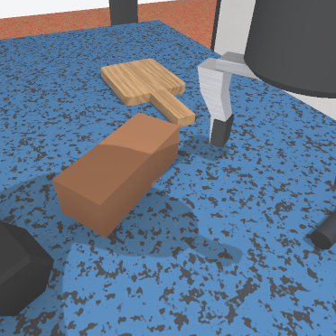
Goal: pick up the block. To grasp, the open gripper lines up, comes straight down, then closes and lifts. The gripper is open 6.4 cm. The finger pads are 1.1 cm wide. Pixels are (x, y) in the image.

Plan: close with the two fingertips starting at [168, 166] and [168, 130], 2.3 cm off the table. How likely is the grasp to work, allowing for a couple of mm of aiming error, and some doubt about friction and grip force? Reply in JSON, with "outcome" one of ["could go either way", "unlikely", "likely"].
{"outcome": "unlikely"}
